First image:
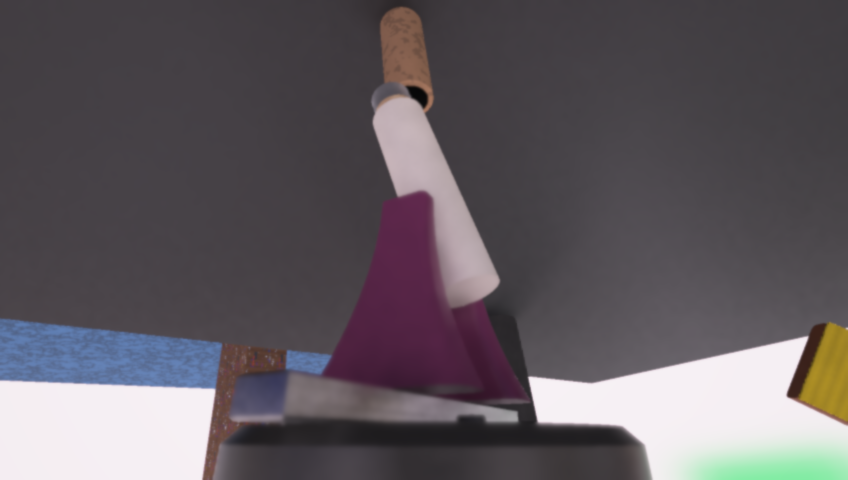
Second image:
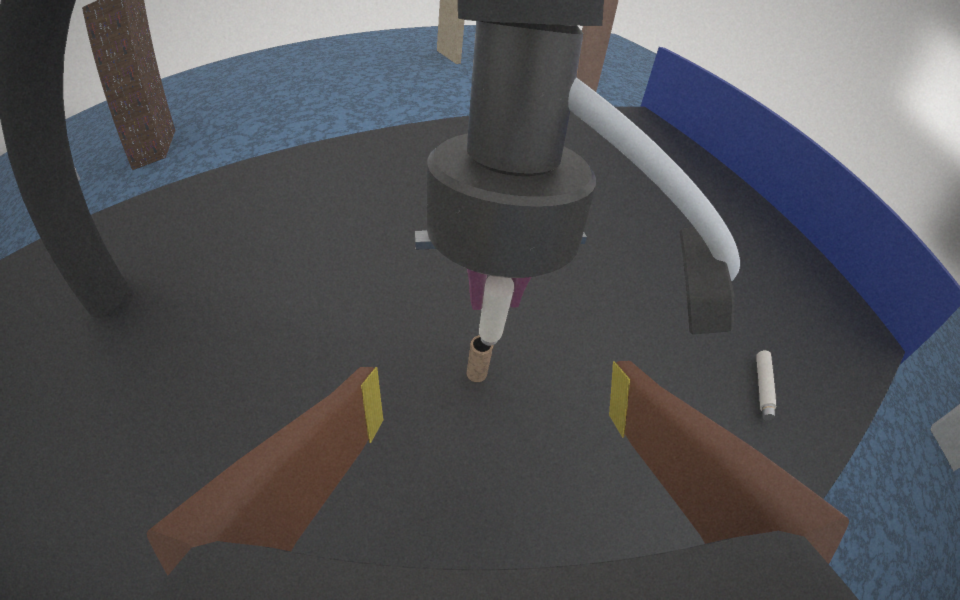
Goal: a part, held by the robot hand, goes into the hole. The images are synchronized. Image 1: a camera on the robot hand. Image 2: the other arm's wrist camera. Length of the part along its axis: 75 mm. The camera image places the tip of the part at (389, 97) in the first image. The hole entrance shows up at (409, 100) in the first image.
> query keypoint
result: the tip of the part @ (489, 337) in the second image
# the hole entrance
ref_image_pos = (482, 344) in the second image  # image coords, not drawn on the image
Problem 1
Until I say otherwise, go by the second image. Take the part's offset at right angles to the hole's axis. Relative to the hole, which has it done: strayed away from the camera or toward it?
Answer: away
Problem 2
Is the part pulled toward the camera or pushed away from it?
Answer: pushed
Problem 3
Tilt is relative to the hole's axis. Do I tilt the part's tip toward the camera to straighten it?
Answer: Yes.
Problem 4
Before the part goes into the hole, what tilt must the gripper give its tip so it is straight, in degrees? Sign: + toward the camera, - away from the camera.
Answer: +12°
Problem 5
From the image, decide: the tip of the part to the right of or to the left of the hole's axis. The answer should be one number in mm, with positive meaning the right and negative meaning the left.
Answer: 4.4
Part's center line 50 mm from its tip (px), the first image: (435, 212)
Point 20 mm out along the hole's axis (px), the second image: (484, 328)
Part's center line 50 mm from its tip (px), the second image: (495, 305)
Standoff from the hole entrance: 1.4 mm
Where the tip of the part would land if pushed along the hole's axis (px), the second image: (489, 338)
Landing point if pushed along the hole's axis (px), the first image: (389, 94)
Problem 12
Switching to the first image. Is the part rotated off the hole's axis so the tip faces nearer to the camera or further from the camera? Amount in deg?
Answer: Further, 2 deg
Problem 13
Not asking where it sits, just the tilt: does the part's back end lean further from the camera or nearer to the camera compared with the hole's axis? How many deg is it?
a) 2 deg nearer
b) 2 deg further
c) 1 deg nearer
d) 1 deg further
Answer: a
